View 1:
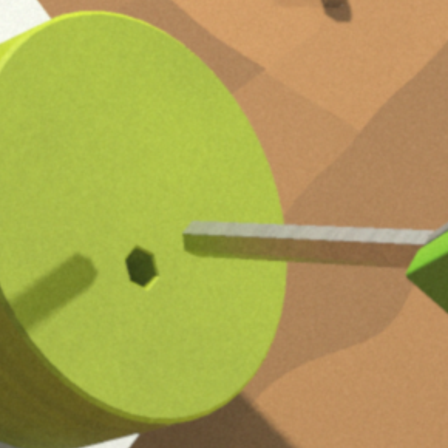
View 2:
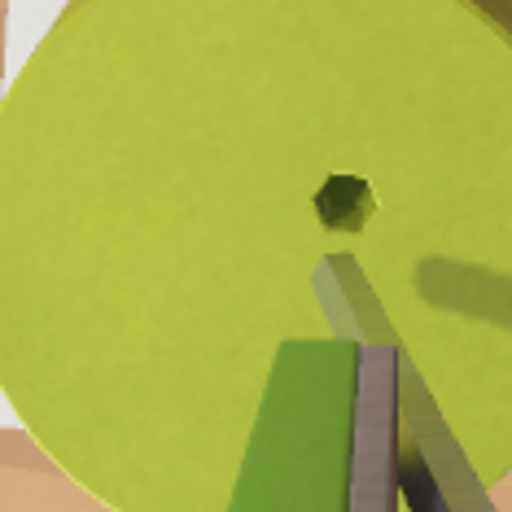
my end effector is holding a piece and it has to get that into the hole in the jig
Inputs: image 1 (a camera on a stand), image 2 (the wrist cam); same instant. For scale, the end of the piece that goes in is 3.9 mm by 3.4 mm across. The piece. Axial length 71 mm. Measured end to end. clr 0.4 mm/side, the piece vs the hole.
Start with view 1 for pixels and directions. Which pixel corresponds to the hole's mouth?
(142, 267)

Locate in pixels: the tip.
(192, 238)

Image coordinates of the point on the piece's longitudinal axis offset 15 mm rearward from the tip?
(298, 243)

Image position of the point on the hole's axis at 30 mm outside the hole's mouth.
(344, 199)

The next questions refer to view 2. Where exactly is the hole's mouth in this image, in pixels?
(346, 204)

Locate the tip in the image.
(337, 277)

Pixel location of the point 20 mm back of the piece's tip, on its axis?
(375, 353)

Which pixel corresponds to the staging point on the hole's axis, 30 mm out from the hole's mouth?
(313, 411)

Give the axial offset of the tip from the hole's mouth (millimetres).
9

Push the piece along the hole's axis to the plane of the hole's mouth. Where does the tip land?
(346, 222)

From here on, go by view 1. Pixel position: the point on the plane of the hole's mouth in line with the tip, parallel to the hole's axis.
(134, 258)

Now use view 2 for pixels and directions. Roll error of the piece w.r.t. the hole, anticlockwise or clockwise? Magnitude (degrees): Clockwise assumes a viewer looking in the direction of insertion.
5° anticlockwise

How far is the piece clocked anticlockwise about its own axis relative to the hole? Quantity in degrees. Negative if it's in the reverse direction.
5

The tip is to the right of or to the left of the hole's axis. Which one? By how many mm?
0 mm

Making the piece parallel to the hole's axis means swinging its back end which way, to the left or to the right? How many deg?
8° left

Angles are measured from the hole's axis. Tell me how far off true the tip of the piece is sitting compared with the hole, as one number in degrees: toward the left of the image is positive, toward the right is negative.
8°

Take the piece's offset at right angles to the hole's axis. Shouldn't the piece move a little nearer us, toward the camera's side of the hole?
Yes

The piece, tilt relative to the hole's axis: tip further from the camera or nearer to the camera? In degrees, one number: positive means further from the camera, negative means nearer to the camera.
13

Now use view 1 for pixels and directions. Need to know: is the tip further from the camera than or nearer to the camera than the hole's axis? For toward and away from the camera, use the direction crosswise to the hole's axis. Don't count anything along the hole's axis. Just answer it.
Nearer

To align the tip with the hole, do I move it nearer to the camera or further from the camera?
Further
